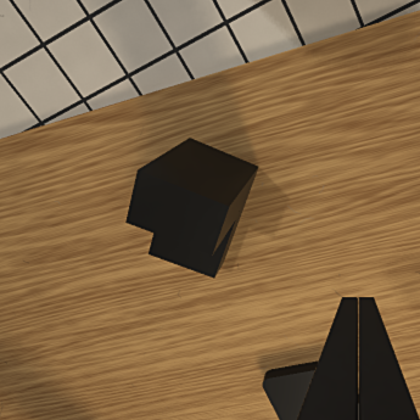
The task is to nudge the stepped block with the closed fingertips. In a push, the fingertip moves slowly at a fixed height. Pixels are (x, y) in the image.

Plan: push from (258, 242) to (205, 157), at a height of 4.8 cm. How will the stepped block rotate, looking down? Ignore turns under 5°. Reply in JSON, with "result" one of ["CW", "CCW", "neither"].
{"result": "CCW"}
